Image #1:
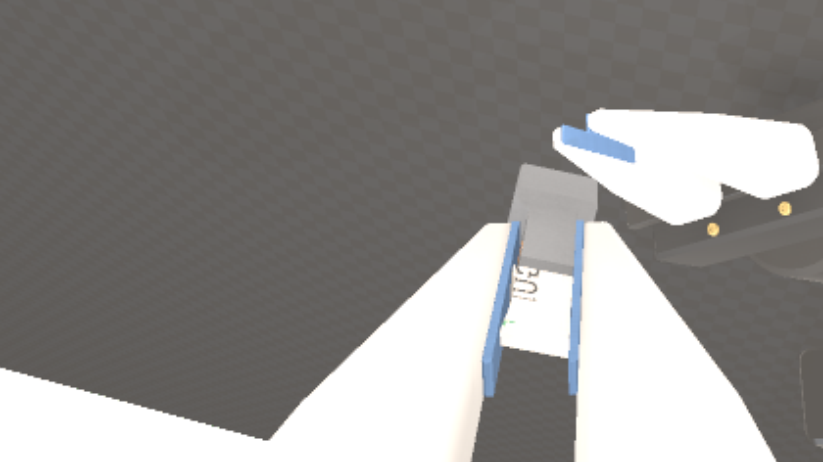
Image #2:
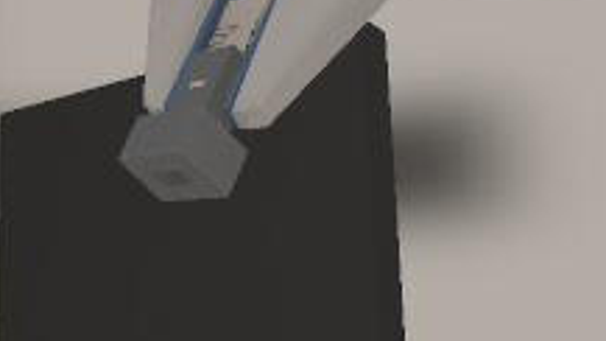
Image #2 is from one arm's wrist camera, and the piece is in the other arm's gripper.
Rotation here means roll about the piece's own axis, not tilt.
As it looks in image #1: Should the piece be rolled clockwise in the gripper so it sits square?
No
